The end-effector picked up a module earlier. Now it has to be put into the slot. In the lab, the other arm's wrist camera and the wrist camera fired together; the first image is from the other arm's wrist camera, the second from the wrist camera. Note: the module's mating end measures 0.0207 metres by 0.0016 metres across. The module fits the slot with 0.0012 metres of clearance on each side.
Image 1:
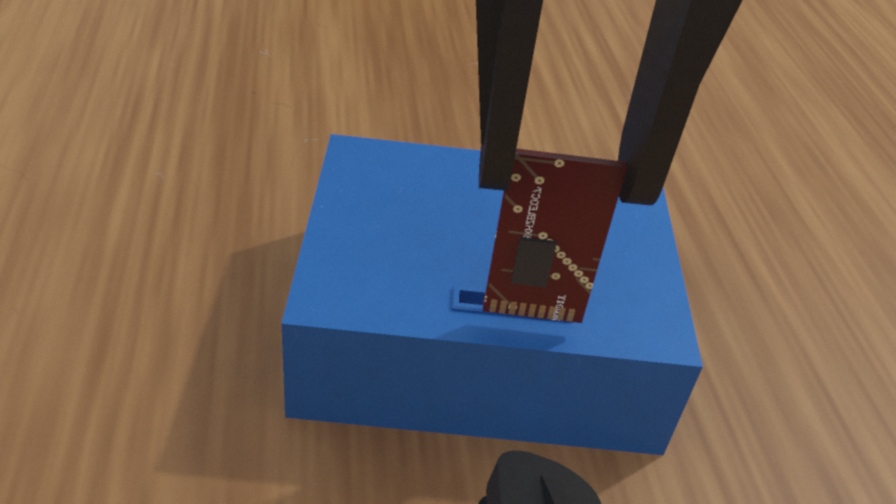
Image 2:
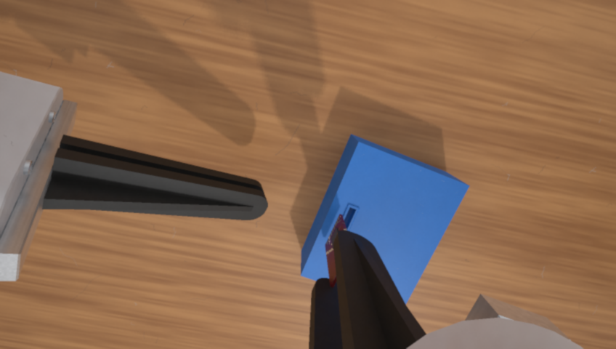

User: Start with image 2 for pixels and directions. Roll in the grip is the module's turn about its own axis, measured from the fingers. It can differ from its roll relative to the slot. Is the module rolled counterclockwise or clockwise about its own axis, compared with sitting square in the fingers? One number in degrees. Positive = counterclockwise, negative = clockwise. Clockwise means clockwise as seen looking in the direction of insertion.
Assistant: -1
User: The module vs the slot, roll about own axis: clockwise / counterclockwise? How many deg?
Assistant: 1° clockwise
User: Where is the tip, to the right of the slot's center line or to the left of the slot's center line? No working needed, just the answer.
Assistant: left
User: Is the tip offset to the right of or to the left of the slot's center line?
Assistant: left
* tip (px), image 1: [532, 315]
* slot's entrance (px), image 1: [512, 301]
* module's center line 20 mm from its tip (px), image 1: [548, 243]
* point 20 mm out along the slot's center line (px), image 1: [527, 231]
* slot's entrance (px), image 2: [345, 226]
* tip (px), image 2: [333, 229]
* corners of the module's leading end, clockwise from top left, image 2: [339, 213], [342, 214], [327, 245], [324, 244]
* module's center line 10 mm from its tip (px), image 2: [335, 237]
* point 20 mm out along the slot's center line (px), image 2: [349, 242]
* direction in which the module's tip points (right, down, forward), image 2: [-0.02, -0.26, 0.97]
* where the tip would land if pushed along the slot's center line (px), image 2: [333, 228]
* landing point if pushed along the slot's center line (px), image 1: [530, 323]
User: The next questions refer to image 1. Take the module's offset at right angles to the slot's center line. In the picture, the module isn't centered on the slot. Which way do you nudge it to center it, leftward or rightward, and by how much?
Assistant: Leftward, 4.6 mm
